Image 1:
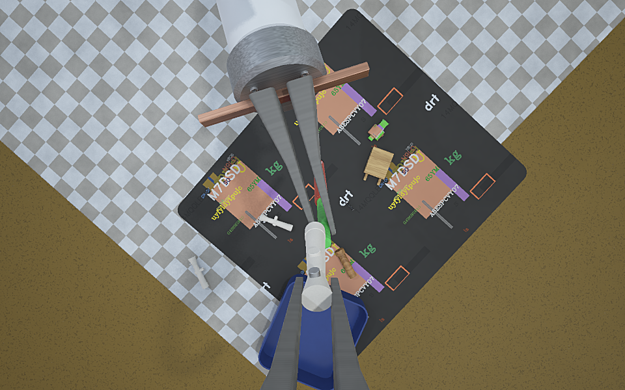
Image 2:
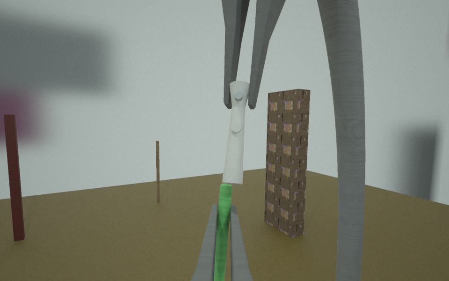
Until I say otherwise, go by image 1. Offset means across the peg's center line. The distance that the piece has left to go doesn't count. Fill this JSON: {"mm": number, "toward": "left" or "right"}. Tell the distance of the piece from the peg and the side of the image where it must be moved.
{"mm": 5, "toward": "right"}
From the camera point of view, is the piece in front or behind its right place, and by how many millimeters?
In front, 9 mm
